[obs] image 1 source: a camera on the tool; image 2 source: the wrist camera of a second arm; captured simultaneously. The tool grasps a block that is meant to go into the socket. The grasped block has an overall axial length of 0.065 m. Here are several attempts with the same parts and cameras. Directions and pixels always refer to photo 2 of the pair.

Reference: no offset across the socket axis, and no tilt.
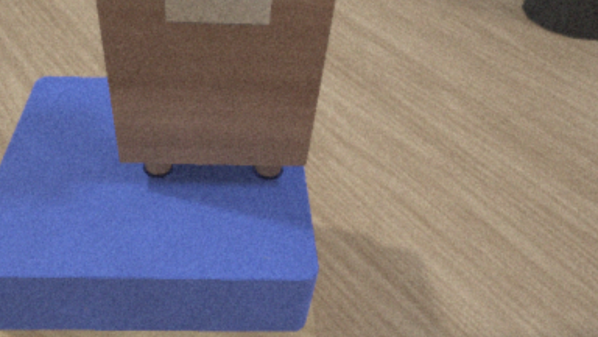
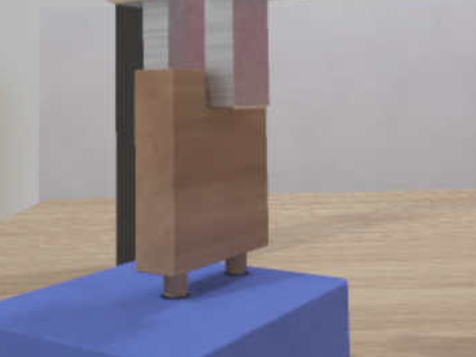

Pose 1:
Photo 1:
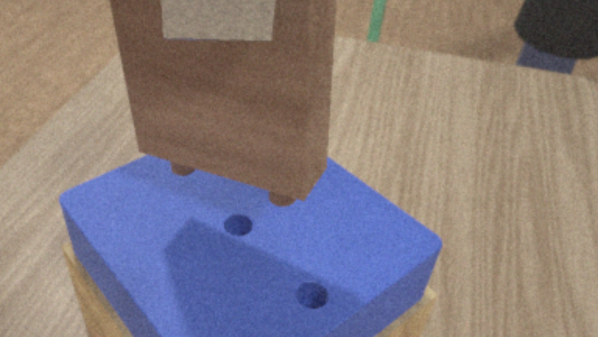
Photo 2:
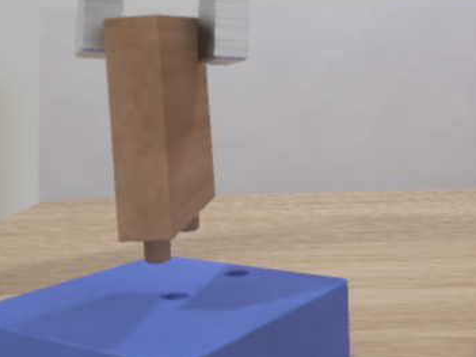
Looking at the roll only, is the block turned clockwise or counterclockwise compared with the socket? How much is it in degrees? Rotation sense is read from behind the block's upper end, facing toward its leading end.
23.4° counterclockwise

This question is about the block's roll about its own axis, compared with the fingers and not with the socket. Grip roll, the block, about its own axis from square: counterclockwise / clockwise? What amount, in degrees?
29.4° clockwise

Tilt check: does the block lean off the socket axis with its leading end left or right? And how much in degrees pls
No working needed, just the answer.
3.4° right

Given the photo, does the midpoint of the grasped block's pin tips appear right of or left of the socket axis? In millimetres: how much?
9.7 mm left

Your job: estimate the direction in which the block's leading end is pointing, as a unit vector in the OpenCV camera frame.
[0.07, 1.00, 0.00]

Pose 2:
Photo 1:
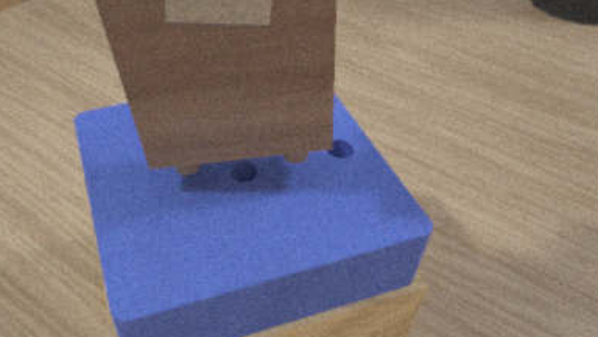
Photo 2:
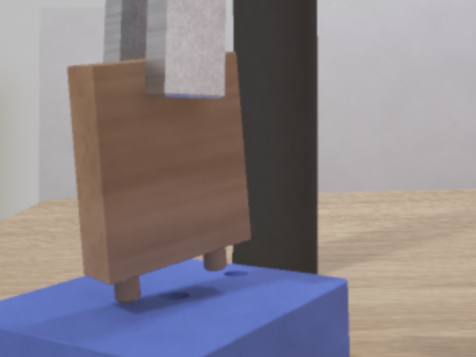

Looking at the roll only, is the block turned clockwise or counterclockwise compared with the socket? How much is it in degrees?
15.9° clockwise

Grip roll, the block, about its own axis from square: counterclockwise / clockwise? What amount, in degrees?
1.5° counterclockwise

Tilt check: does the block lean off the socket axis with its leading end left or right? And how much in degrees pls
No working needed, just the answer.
4.0° right

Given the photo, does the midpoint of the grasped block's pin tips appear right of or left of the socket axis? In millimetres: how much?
9.9 mm left

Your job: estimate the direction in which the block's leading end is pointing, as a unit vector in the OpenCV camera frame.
[0.08, 1.00, 0.00]

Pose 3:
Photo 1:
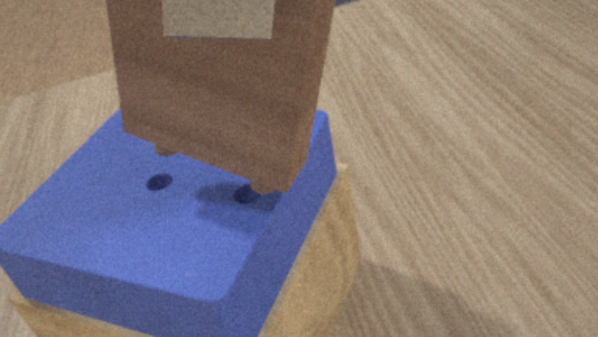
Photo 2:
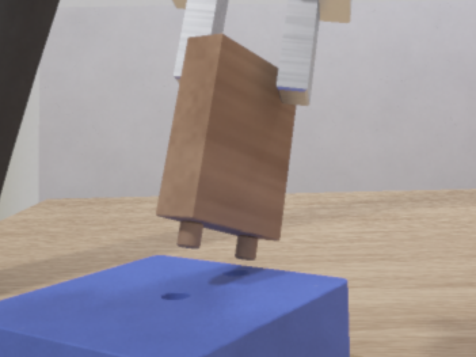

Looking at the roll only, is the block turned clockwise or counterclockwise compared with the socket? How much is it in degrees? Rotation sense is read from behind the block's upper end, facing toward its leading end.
1.0° clockwise

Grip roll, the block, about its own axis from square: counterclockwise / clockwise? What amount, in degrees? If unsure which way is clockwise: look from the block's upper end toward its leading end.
27.2° clockwise

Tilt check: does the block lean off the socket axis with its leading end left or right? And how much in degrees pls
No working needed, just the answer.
9.8° left

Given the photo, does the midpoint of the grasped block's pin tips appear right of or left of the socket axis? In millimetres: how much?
3.3 mm right

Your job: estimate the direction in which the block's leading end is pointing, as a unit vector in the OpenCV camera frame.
[-0.13, 0.93, -0.34]
